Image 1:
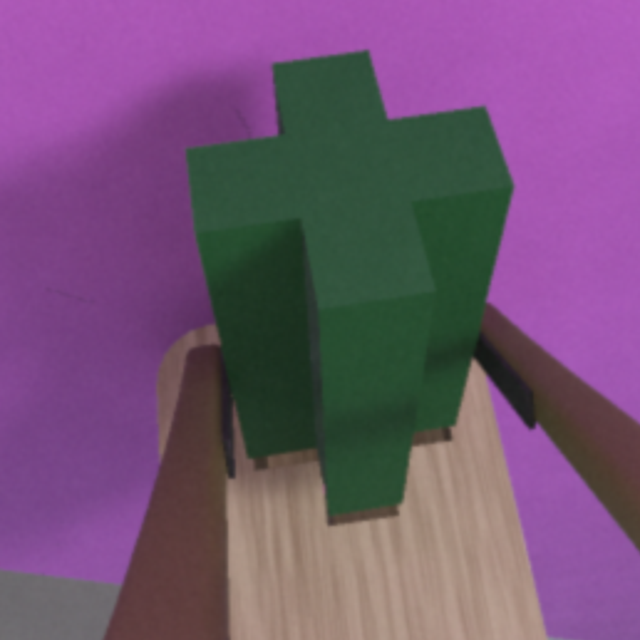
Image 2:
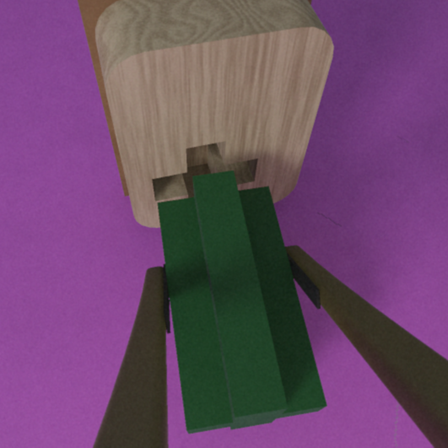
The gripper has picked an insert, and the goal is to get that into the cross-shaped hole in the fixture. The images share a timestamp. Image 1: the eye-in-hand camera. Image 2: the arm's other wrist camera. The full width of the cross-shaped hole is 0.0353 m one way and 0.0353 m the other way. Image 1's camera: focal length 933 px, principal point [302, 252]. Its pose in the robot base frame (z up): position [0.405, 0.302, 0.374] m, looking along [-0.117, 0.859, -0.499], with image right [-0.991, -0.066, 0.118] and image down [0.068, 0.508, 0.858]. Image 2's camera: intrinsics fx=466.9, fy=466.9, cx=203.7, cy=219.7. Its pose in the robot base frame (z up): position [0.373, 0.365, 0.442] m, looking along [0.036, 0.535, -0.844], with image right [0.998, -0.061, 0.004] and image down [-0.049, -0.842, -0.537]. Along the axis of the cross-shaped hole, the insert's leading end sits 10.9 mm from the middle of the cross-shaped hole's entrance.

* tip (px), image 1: [346, 409]
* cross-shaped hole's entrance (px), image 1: [348, 422]
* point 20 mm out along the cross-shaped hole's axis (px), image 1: [339, 381]
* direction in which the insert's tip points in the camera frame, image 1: [0.04, 0.56, 0.83]
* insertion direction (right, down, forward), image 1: [0.12, 0.49, 0.87]
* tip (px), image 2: [213, 203]
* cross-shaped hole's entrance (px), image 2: [205, 180]
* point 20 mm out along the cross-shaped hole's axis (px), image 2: [221, 230]
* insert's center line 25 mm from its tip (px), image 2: [227, 276]
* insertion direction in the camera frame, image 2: [-0.24, -0.82, 0.52]
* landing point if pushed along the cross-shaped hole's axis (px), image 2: [205, 177]
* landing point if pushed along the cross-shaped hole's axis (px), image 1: [350, 430]
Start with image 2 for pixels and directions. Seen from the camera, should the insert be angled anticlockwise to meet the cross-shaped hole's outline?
No
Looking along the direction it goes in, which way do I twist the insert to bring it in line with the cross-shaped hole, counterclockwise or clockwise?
Twist it 2.3° clockwise.
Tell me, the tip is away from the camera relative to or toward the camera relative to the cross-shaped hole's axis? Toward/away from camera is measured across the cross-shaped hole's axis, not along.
toward
